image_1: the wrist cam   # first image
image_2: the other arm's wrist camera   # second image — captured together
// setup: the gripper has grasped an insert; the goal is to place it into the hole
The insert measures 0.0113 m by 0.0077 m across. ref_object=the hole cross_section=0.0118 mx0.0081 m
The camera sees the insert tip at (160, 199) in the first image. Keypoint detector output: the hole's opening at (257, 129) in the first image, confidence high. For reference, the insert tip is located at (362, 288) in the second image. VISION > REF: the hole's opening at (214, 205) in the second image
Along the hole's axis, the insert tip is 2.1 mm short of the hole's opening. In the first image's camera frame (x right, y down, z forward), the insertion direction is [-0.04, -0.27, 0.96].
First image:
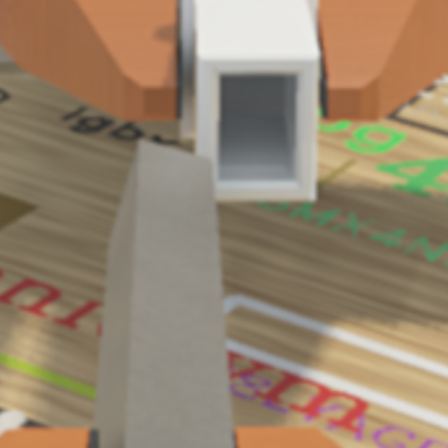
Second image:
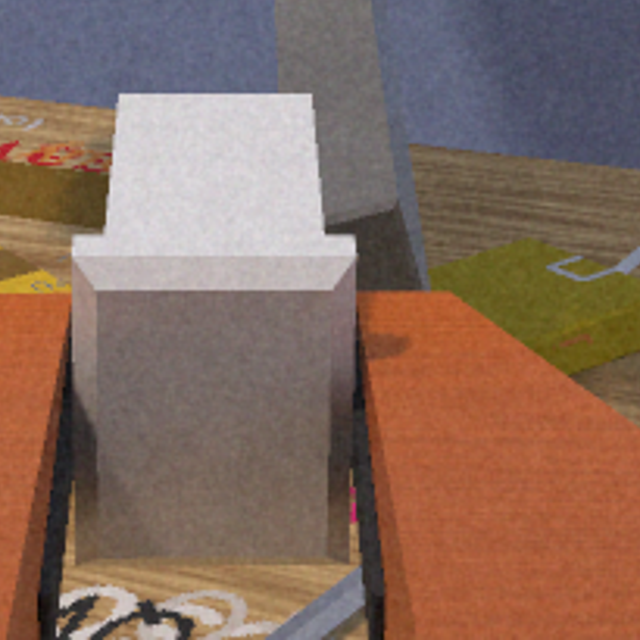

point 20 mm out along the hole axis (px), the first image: (266, 195)
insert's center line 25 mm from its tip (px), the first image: (159, 277)
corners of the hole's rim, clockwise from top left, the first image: (218, 75), (298, 75), (295, 183), (217, 183)
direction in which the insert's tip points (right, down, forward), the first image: [-0.04, -0.21, 0.98]
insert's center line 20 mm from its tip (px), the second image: (349, 154)
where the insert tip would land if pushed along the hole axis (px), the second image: (364, 301)
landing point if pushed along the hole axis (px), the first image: (160, 192)

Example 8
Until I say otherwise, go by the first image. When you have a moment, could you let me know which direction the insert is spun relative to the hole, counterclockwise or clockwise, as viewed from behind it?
Clockwise

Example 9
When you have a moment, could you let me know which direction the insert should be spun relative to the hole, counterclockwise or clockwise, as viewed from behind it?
Counterclockwise

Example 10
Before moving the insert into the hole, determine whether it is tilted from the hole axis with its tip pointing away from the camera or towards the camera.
away

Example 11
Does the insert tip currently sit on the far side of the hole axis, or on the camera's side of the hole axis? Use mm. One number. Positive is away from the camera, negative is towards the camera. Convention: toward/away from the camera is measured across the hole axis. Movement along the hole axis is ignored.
6

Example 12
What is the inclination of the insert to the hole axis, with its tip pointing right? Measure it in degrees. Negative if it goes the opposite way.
-0.2
